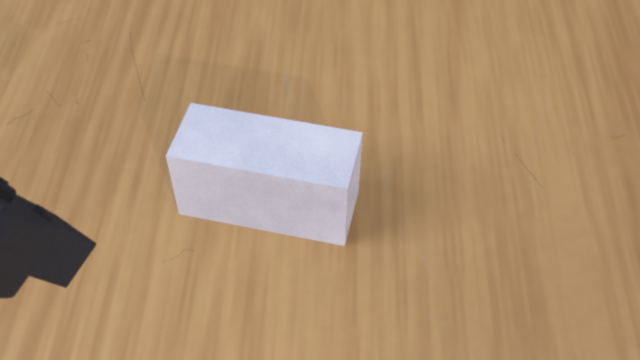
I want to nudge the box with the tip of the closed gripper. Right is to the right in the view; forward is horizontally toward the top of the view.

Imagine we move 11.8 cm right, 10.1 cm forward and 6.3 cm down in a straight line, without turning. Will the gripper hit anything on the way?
No
